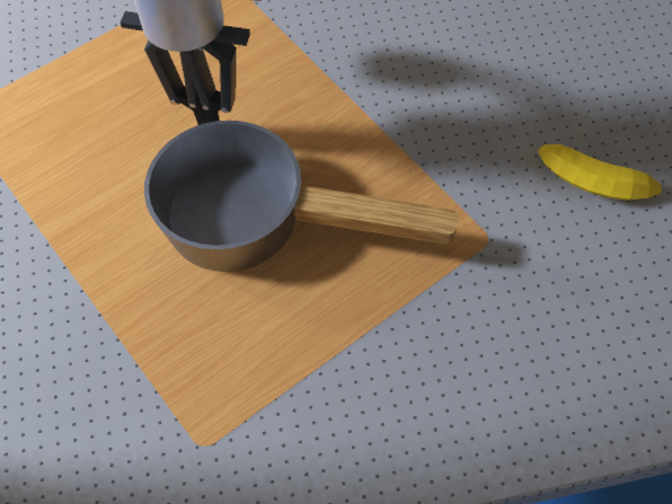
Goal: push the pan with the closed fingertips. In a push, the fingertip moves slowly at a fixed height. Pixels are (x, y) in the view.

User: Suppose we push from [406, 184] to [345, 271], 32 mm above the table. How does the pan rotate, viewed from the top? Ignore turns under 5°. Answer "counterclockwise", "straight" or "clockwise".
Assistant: clockwise

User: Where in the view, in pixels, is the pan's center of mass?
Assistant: [241, 205]
